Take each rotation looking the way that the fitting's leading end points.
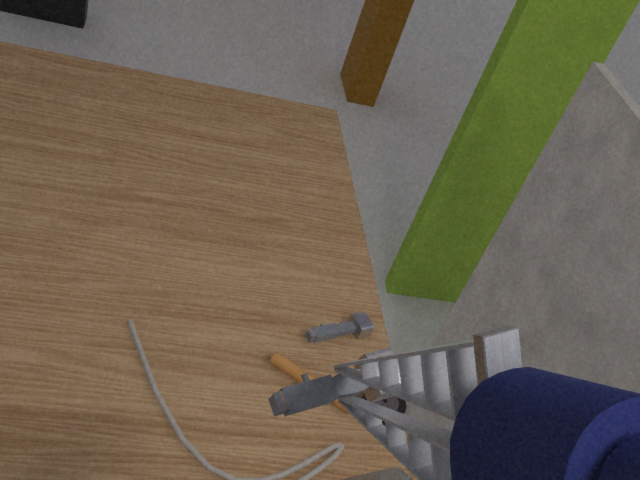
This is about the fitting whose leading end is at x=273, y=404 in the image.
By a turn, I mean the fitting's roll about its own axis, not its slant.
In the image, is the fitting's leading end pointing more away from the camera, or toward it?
Toward
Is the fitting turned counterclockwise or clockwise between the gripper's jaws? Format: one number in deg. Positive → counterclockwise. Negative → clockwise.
-31
